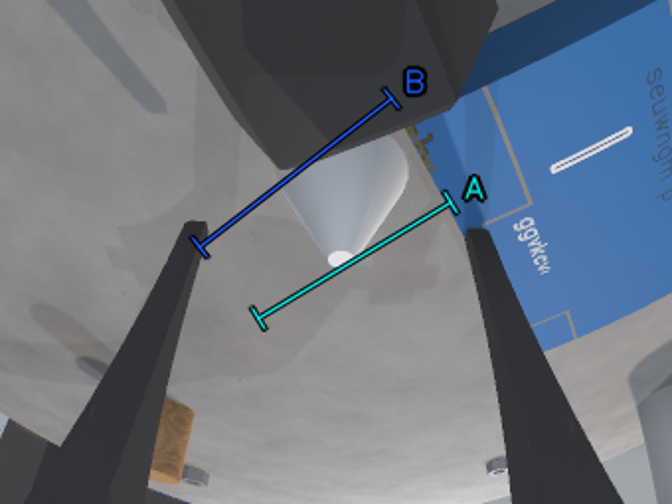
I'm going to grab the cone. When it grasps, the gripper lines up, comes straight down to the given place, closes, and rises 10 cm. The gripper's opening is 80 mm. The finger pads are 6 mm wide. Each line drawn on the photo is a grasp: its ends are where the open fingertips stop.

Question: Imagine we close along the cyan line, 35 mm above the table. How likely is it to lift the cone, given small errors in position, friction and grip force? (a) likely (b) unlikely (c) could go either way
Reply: b
